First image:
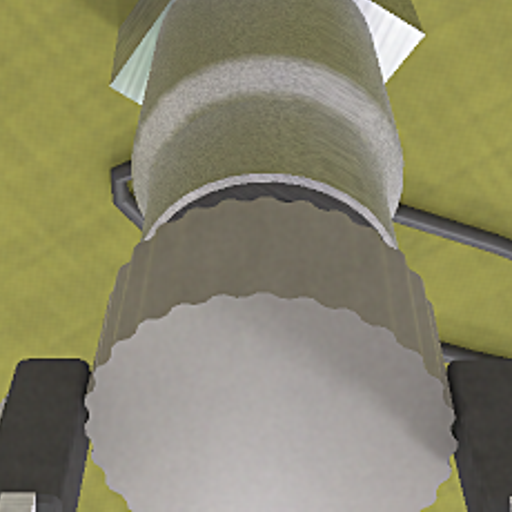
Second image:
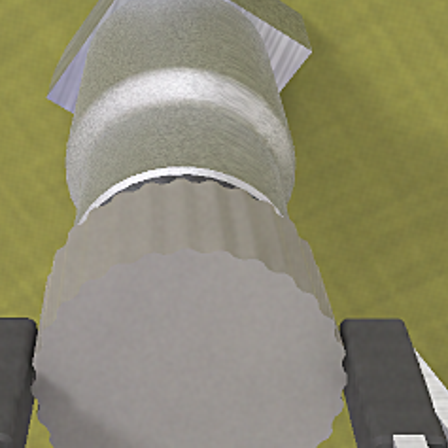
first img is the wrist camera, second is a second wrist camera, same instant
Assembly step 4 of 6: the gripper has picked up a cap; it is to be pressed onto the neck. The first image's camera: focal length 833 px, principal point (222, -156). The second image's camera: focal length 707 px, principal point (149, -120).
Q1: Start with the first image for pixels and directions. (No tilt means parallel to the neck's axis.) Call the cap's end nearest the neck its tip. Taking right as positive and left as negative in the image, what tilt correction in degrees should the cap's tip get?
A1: -1.8°

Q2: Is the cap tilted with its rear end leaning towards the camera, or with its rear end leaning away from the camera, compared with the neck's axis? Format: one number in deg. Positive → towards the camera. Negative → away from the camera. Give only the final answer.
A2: -2.3
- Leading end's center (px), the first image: (269, 329)
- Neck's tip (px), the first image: (268, 291)
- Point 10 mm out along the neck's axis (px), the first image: (269, 356)
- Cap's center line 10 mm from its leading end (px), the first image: (267, 405)
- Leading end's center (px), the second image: (183, 300)
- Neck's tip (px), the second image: (182, 268)
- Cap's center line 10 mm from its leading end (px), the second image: (187, 359)
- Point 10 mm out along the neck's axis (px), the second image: (184, 323)
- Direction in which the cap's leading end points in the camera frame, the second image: [-0.01, -0.22, 0.98]
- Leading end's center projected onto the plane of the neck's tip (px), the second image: (182, 268)
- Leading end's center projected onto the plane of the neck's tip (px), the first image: (268, 291)

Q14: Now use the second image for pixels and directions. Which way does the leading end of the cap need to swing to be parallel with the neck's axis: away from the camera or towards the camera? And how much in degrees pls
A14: Towards, 2.3 deg
